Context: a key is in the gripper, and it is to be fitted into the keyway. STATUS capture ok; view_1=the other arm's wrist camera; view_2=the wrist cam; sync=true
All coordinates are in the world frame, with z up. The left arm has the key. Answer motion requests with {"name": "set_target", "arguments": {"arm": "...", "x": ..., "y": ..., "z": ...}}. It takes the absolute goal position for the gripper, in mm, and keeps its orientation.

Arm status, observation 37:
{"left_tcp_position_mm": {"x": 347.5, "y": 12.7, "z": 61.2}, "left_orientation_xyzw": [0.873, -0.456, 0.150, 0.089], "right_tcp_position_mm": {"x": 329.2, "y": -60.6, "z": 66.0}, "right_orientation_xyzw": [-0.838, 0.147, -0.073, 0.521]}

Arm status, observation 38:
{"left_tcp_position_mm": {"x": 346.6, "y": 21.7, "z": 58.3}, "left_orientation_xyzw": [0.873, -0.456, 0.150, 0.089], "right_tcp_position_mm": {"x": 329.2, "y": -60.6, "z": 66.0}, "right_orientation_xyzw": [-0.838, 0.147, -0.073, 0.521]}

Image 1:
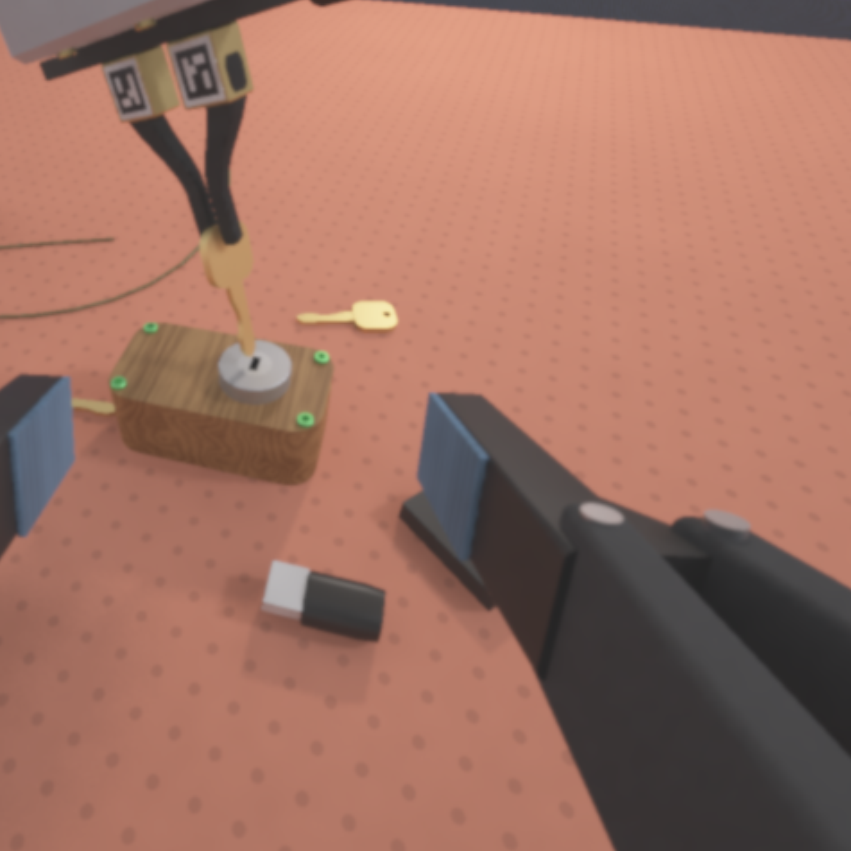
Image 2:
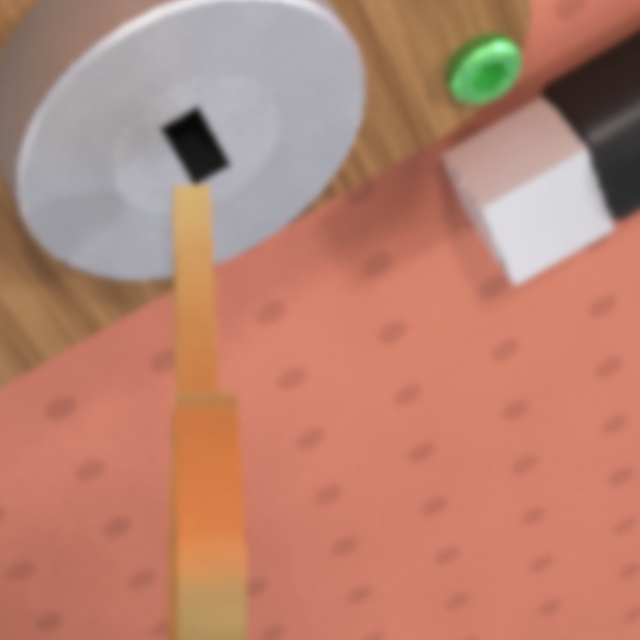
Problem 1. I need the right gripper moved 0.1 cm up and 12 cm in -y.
{"name": "set_target", "arguments": {"arm": "right", "x": 329.2, "y": -180.6, "z": 67.0}}
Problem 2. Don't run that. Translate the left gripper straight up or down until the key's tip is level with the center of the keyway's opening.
{"name": "set_target", "arguments": {"arm": "left", "x": 346.6, "y": 21.7, "z": 54.7}}
